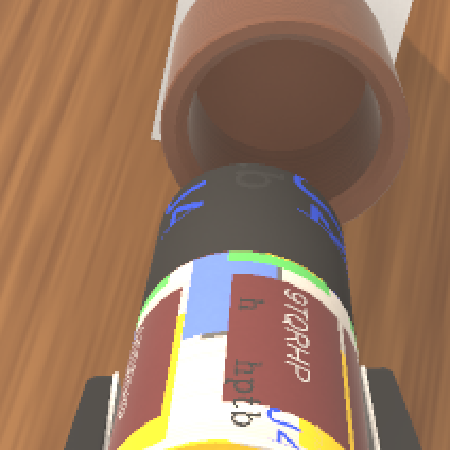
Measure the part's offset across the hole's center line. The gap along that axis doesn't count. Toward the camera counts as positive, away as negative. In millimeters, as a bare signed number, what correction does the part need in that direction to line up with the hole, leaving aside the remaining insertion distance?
20.1

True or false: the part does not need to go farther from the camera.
True

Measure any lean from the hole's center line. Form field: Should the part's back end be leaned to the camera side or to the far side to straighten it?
The back end should be leaned 4° to the far side.

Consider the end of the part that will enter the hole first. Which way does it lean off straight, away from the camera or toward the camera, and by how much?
Away from the camera, 4°

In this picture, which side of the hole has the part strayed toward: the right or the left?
It has strayed toward the left.

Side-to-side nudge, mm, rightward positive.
6.5 mm

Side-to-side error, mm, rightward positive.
-6.5 mm

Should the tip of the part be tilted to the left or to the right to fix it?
The tip should be tilted to the left.
